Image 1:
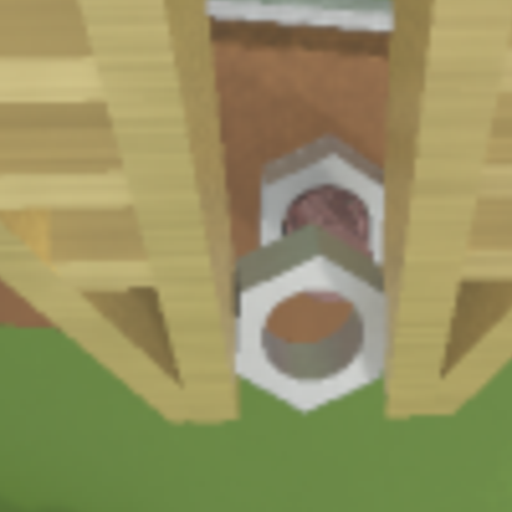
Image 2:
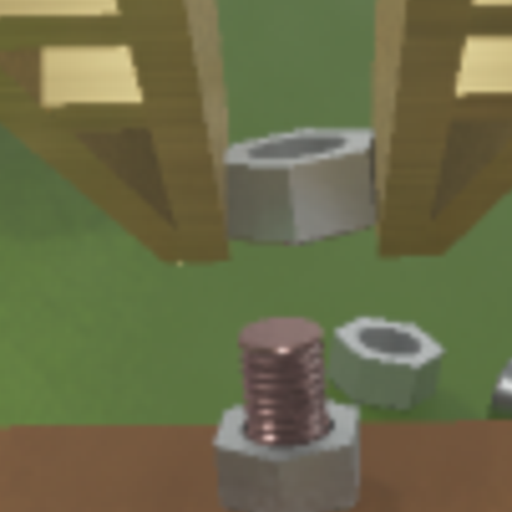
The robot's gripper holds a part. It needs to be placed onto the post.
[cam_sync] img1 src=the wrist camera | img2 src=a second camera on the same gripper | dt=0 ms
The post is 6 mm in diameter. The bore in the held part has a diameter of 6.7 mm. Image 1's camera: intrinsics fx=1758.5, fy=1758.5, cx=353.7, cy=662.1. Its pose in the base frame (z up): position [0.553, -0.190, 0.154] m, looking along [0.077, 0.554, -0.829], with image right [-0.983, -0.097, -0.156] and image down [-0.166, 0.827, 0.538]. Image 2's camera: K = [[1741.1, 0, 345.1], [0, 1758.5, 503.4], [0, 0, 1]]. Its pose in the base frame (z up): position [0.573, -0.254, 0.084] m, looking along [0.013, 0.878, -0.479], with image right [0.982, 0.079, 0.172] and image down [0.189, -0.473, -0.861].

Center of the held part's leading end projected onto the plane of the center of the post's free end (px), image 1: (299, 255)
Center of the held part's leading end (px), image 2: (307, 224)
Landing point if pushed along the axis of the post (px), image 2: (314, 334)
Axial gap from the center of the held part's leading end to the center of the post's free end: 8 mm
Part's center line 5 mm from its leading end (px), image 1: (312, 335)
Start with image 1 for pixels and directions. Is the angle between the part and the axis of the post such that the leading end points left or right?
Left
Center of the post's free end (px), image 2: (280, 332)
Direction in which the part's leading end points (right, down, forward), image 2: [0.12, 0.91, 0.39]
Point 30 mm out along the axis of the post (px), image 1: (362, 465)
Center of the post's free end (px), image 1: (332, 265)
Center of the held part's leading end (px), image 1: (304, 298)
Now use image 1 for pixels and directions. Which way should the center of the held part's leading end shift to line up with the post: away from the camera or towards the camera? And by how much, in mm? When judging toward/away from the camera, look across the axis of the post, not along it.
1 mm away
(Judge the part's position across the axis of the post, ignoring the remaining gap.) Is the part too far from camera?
No
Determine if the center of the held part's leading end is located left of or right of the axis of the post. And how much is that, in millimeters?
2 mm left
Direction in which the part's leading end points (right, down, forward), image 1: [-0.13, -0.63, 0.77]
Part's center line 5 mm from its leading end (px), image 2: (297, 148)
